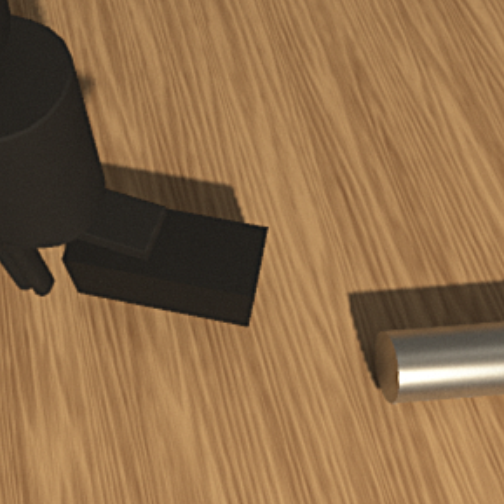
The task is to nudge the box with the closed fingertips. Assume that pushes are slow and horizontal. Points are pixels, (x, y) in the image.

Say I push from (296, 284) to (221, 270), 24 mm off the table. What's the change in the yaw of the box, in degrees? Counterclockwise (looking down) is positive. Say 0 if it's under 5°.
0
